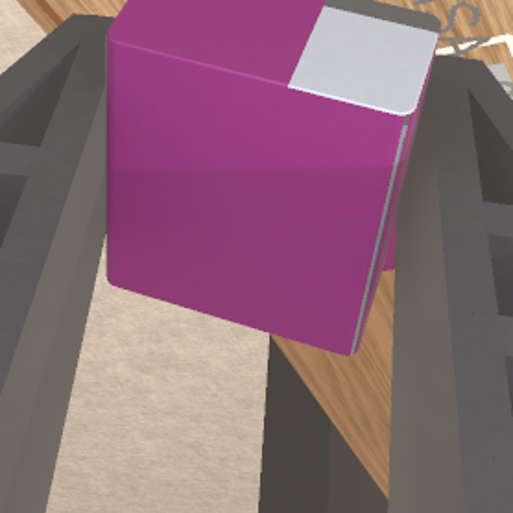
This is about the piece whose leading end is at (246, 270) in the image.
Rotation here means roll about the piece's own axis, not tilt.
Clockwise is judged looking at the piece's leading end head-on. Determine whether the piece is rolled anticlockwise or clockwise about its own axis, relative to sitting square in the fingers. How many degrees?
Anticlockwise, 12°

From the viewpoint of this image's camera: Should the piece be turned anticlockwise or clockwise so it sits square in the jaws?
Anticlockwise

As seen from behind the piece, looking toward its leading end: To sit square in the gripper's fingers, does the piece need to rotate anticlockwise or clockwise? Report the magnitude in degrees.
Anticlockwise, 12°
